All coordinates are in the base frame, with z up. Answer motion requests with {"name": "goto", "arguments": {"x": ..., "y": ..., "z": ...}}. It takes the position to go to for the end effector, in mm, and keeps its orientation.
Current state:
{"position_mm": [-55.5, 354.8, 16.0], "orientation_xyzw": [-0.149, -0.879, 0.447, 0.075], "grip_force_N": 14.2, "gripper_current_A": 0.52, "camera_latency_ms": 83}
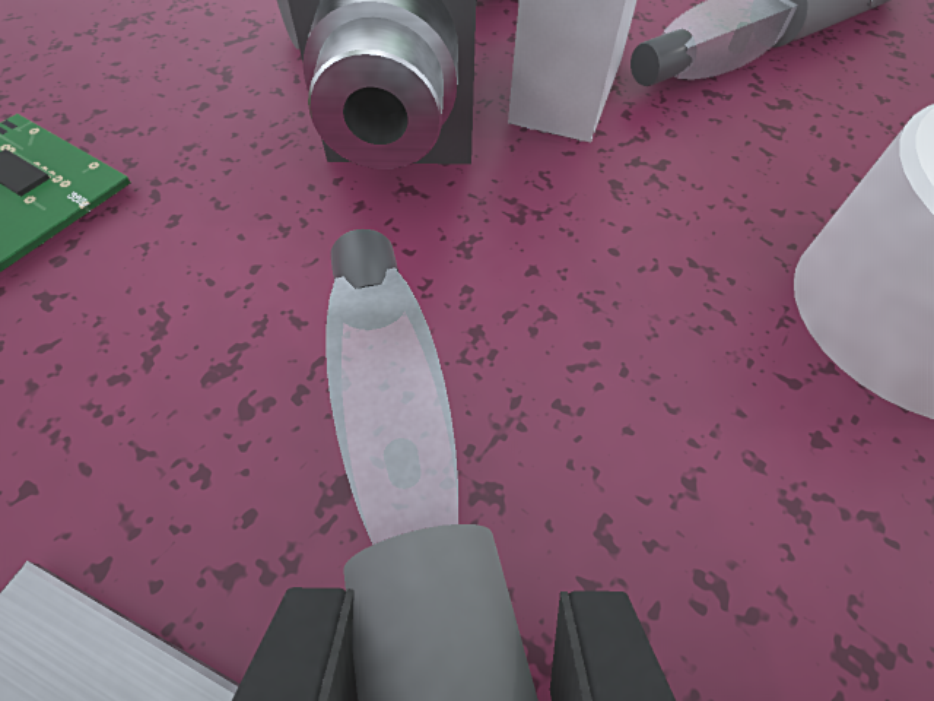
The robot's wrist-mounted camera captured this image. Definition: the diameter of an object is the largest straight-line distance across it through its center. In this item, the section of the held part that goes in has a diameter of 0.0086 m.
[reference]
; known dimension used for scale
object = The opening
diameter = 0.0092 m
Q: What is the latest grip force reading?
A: 14.2 N
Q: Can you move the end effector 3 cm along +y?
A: {"name": "goto", "arguments": {"x": -55.5, "y": 384.8, "z": 16.0}}
